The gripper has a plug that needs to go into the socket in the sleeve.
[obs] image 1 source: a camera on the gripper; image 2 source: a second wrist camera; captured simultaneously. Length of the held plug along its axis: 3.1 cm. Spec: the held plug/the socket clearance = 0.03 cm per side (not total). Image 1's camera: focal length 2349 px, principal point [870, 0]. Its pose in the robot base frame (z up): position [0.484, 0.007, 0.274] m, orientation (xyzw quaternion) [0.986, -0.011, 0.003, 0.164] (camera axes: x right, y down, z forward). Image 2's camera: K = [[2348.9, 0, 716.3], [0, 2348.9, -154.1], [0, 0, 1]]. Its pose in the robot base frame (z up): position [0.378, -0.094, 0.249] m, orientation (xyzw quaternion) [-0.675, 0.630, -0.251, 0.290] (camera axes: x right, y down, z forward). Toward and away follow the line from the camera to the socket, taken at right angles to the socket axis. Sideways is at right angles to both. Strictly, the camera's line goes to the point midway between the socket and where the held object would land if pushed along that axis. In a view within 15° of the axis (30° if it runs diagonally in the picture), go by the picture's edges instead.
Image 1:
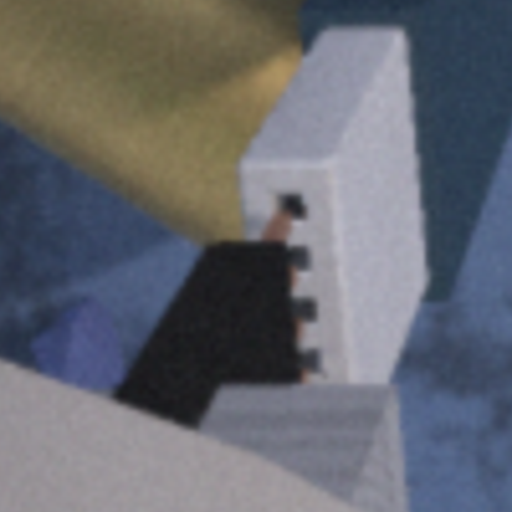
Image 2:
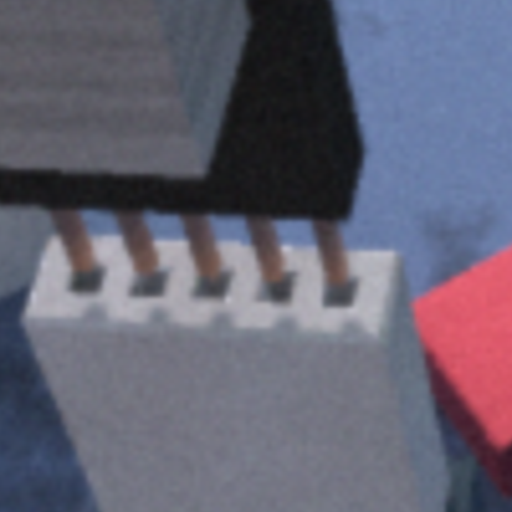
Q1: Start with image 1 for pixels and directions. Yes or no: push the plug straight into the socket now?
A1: Yes. It's lined up and straight, so slide it straight in.
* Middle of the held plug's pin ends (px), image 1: [295, 325]
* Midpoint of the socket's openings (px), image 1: [300, 312]
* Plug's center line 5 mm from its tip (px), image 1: [276, 363]
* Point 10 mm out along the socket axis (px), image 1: [261, 390]
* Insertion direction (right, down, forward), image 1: [-0.01, -0.32, 0.95]
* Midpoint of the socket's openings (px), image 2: [213, 284]
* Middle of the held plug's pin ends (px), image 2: [210, 269]
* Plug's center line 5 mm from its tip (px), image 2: [192, 214]
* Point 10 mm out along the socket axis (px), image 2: [178, 172]
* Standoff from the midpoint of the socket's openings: 1.4 mm
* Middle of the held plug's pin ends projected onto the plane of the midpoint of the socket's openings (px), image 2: [215, 284]
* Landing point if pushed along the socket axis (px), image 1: [300, 314]
